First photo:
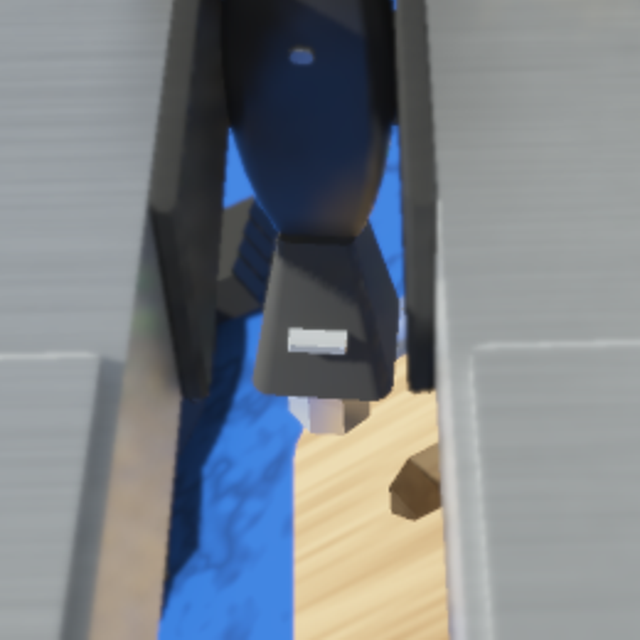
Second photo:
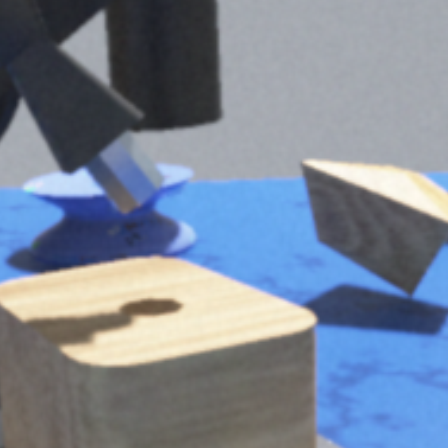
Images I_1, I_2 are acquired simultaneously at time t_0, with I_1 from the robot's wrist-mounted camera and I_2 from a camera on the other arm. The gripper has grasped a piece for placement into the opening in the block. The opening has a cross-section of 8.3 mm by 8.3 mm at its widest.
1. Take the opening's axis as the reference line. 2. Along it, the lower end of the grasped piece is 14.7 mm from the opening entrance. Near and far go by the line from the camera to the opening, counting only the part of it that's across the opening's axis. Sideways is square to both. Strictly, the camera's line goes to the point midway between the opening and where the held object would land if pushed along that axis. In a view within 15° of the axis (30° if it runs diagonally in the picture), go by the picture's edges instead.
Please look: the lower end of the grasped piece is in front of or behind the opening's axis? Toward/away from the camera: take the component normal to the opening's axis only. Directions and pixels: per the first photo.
In front
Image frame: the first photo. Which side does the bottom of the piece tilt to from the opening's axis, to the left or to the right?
Left
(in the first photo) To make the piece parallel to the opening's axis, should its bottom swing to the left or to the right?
Right
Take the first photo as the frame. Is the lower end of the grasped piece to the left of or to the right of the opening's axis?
Left
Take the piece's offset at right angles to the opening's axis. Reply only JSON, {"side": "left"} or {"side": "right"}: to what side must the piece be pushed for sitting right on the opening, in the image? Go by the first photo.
{"side": "right"}
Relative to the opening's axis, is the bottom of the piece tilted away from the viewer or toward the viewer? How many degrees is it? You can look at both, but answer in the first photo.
27° away
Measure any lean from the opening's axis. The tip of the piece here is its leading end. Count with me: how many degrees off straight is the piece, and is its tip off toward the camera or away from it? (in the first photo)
27 degrees, away from the camera.
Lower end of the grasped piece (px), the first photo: (331, 402)
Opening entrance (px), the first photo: (426, 480)
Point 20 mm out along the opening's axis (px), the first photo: (304, 345)
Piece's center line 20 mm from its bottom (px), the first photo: (322, 254)
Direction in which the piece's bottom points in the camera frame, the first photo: [0.02, 0.75, 0.66]
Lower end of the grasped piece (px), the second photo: (143, 196)
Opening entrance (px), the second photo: (150, 307)
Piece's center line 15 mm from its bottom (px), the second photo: (71, 108)
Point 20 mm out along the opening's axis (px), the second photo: (142, 159)
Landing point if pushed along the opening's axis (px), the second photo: (149, 302)
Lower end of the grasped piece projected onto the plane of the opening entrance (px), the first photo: (421, 499)
